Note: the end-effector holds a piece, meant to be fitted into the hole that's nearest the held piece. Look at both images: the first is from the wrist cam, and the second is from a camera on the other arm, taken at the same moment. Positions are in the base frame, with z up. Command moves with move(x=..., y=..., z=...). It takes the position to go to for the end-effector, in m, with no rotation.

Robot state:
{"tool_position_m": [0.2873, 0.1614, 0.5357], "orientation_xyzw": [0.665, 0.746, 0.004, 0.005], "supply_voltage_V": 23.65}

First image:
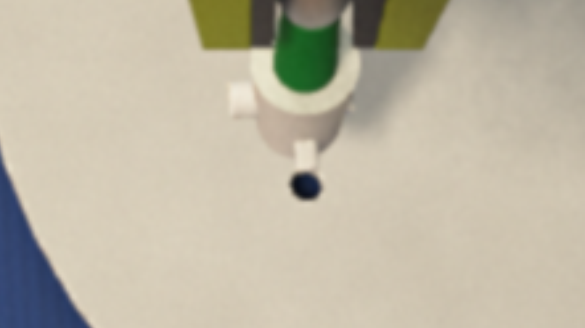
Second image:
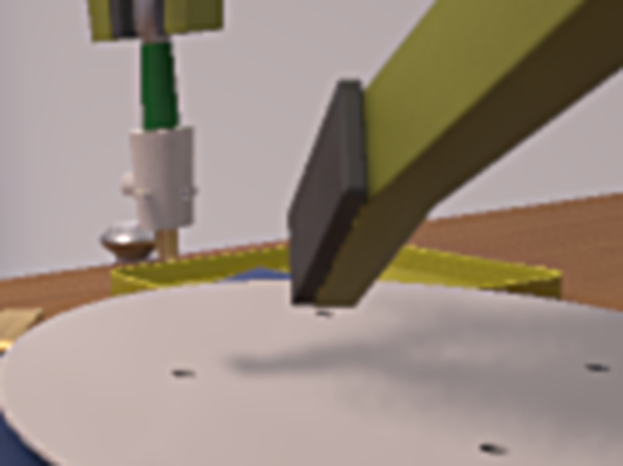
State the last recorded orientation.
[0.665, 0.746, 0.004, 0.005]
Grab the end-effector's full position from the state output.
[0.2873, 0.1614, 0.5357]
